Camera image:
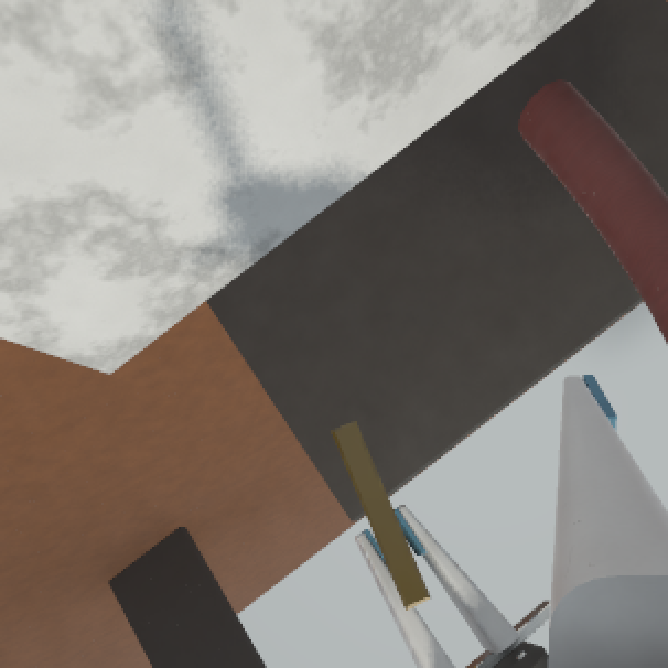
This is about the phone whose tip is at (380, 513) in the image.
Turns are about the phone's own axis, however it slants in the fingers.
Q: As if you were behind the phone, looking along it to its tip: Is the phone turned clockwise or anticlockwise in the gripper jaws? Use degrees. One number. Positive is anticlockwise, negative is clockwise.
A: 11
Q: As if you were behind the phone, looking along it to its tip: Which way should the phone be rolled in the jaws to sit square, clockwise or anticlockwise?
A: Clockwise
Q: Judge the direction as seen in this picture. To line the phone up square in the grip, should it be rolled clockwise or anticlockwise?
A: Anticlockwise
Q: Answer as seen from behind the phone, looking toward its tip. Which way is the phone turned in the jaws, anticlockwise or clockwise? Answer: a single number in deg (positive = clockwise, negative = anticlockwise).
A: -11
